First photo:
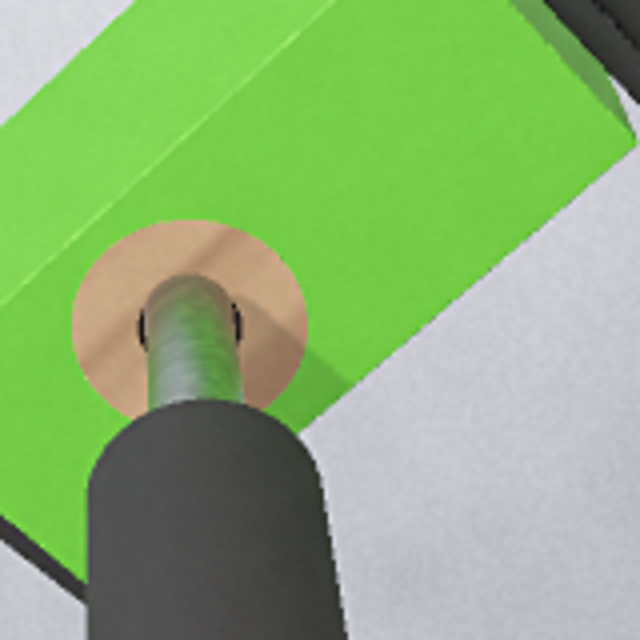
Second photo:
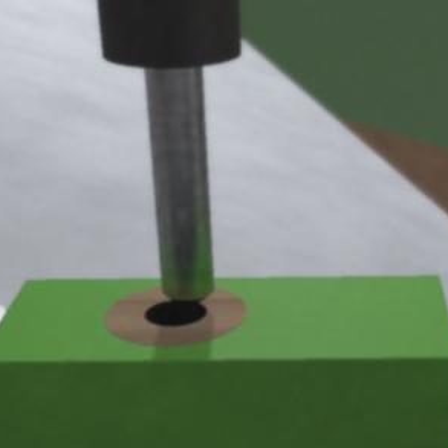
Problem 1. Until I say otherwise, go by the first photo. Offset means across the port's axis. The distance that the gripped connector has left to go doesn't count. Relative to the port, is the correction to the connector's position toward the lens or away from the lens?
Away from the lens
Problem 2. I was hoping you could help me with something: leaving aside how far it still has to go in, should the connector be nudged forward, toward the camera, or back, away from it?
back
